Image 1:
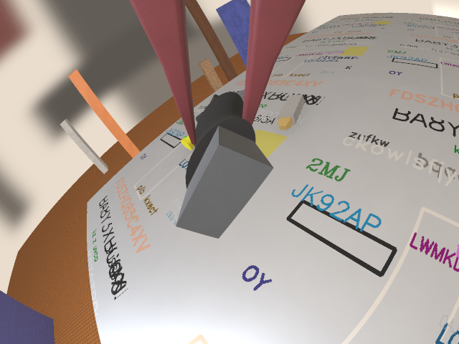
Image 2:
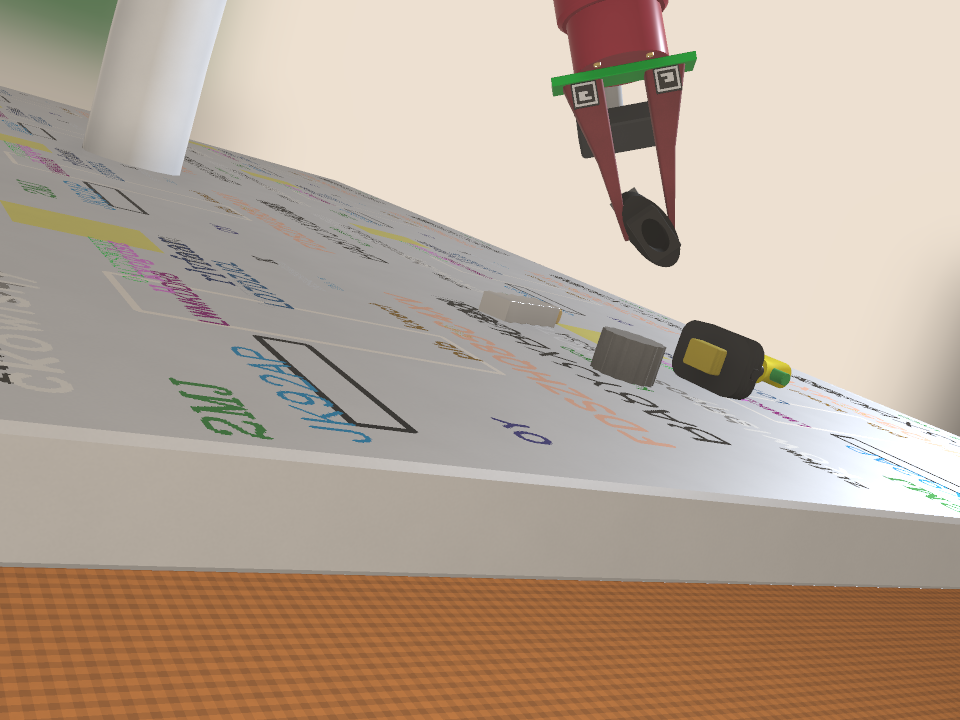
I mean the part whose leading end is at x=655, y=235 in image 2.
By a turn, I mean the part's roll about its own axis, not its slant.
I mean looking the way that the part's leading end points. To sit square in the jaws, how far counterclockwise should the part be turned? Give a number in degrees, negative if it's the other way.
+26
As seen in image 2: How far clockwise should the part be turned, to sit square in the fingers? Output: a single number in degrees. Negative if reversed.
+26
